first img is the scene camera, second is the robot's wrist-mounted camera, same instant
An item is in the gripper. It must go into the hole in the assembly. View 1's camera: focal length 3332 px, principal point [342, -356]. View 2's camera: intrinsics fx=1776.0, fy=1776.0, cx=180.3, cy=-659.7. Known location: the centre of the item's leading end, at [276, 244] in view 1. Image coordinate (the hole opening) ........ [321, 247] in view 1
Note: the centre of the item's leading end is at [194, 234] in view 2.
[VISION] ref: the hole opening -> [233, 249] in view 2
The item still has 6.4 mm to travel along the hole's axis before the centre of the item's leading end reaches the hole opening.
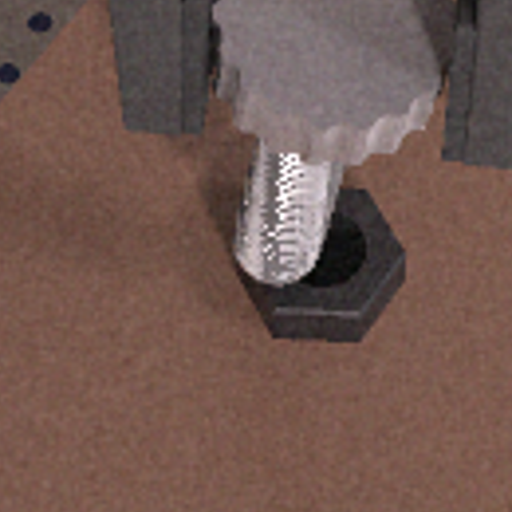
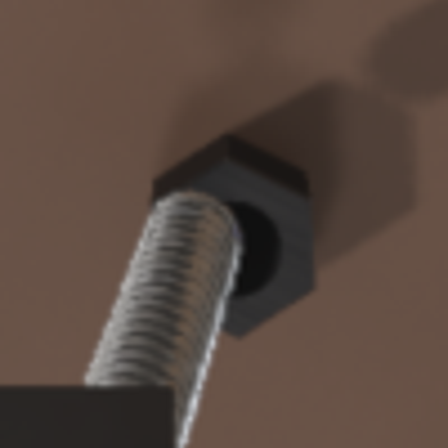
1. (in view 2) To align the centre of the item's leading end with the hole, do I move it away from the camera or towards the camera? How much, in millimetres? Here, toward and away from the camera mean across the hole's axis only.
Away, 5.0 mm

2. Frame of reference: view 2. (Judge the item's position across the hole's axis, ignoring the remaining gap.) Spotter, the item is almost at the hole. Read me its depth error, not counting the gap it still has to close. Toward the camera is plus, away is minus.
+5.0 mm

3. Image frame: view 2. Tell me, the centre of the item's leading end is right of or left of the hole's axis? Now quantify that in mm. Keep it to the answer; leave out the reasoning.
Left, 4.0 mm

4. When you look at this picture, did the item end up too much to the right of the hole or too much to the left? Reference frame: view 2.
left

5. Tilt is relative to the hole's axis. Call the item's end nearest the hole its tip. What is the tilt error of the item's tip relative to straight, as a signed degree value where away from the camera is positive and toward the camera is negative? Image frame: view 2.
-5°

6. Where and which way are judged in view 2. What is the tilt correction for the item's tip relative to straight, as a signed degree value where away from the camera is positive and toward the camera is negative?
+5°

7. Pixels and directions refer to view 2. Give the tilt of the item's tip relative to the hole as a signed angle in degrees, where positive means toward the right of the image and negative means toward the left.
+12°

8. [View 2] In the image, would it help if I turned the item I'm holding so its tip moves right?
No
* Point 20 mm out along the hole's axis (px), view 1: [326, 151]
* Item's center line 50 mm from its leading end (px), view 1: [320, 76]
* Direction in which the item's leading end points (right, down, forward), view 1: [-0.11, 0.49, 0.86]
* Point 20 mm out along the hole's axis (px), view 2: [239, 357]
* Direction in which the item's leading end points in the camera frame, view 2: [0.20, -0.09, 0.97]
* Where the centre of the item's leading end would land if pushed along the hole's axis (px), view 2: [194, 204]
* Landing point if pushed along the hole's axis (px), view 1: [275, 274]

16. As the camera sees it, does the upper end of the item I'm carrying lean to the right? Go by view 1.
Yes

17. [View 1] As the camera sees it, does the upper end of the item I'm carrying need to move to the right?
No
